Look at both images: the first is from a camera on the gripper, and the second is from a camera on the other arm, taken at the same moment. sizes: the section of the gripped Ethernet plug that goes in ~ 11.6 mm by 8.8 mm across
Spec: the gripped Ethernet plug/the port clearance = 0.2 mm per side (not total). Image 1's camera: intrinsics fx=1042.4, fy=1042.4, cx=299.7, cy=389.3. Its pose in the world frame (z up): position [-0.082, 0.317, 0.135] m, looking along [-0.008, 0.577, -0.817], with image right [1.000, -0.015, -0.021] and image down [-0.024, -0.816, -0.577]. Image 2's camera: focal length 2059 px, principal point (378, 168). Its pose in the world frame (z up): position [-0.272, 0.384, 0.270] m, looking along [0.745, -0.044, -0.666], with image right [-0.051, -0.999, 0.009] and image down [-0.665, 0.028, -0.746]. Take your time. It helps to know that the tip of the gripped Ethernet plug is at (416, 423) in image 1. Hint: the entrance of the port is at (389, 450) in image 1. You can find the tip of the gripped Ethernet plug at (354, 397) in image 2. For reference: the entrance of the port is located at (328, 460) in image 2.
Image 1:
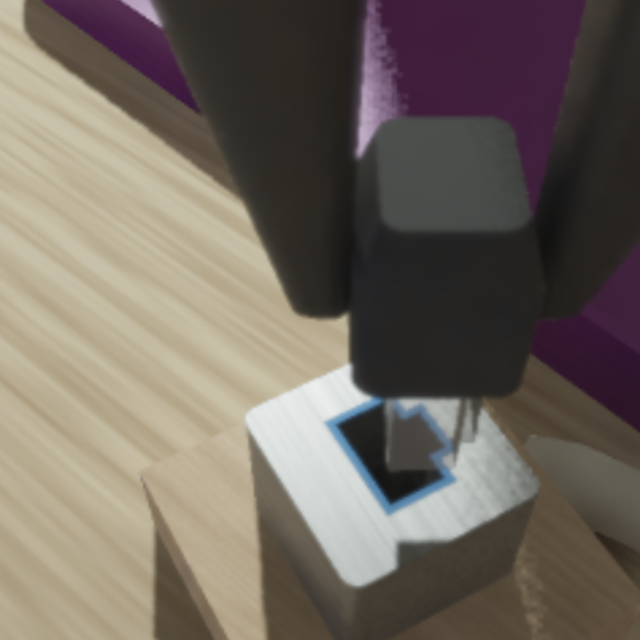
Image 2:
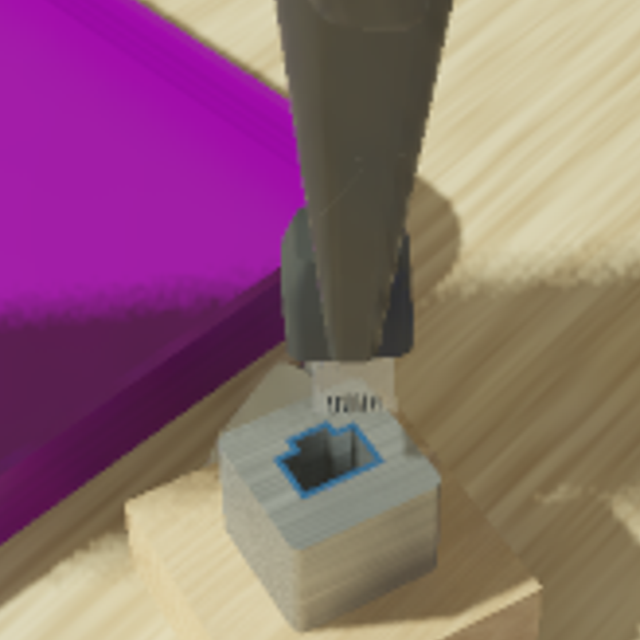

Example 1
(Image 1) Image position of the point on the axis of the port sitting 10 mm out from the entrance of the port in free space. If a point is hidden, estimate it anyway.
(393, 400)
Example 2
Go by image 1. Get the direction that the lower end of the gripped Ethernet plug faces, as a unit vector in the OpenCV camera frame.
[0.01, 0.61, 0.79]
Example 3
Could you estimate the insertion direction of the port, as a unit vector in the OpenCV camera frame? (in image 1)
[0.02, 0.58, 0.82]
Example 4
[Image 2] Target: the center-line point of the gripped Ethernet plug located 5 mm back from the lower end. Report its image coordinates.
(353, 373)
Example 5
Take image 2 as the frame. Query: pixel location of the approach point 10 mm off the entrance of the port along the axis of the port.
(328, 414)
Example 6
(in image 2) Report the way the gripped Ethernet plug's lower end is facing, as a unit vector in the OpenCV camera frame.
[0.04, 0.75, 0.66]
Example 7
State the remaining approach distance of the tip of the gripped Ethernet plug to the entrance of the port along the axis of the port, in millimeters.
11 mm
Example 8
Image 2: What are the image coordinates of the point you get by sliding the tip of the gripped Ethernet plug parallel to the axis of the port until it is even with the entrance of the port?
(354, 448)
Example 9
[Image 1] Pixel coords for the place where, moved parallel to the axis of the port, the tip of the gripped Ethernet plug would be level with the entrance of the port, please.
(409, 480)
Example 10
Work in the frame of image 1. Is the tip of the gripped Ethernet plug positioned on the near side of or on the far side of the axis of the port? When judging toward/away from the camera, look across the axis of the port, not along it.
near side
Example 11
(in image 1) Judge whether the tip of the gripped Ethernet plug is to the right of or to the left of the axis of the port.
right
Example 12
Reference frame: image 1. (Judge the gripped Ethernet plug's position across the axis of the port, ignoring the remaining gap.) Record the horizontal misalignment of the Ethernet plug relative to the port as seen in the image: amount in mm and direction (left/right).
3 mm right
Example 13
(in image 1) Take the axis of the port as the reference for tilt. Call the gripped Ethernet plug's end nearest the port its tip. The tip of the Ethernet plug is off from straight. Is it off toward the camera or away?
toward
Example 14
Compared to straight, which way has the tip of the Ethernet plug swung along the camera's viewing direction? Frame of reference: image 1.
Toward the camera
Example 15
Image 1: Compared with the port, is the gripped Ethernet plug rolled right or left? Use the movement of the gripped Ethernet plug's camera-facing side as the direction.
left
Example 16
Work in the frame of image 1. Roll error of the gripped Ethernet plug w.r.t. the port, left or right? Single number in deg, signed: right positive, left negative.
-29
